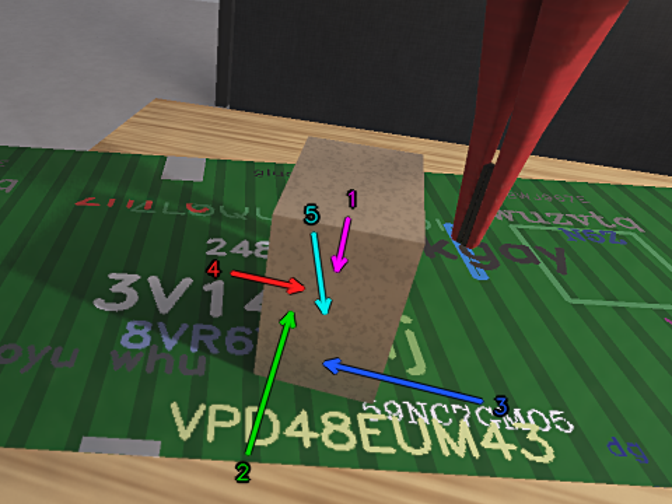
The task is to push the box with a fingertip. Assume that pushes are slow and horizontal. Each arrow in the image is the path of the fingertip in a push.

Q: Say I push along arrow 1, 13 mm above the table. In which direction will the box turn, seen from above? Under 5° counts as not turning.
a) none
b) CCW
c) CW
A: a
